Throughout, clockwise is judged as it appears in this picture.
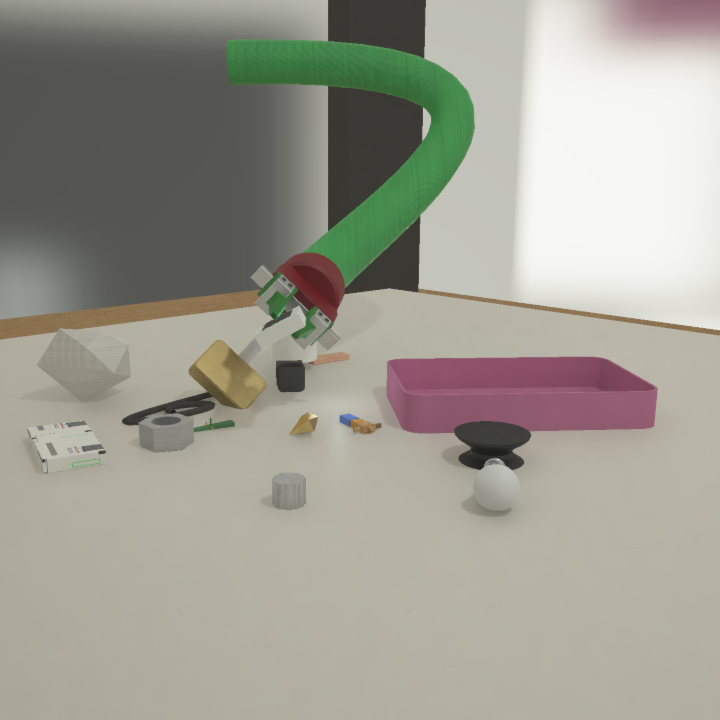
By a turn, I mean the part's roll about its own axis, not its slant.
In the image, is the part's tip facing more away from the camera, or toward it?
Toward
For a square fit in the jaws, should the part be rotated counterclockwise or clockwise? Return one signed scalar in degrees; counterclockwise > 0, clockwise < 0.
18
